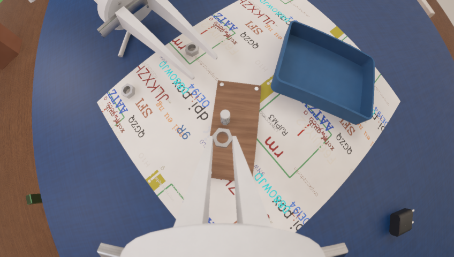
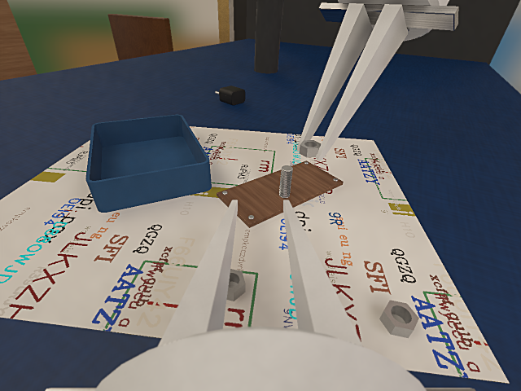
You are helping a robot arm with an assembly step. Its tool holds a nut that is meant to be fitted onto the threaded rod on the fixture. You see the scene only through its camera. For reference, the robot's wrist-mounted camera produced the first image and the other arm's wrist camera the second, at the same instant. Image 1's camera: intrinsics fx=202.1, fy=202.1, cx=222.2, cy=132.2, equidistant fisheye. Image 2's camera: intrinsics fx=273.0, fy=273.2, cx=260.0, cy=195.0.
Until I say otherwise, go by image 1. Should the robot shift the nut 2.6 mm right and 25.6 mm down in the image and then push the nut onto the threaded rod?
No. That move goes the wrong way. Swing the nut's back end 2° down in the image, pivoting on its lower end. Shift the nut 2.6 mm right and 25.6 mm up in the image. Then slide it straight on.
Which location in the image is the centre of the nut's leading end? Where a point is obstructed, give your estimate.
[222, 139]
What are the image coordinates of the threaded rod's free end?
[225, 114]
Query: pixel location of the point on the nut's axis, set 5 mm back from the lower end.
[222, 138]
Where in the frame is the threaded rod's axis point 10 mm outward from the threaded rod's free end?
[225, 111]
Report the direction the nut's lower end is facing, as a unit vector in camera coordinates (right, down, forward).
[0.00, 0.22, 0.98]
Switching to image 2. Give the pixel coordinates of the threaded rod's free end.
[287, 167]
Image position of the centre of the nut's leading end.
[309, 153]
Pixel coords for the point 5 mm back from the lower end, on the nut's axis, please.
[310, 147]
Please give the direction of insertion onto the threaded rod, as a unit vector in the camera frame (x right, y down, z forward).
[-0.04, 0.81, 0.58]
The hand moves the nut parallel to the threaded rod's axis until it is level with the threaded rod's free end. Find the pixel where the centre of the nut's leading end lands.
[308, 159]
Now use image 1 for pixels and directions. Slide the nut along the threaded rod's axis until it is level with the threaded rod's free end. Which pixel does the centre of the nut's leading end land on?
[222, 140]
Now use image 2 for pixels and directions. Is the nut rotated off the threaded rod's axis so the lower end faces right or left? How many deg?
2° right
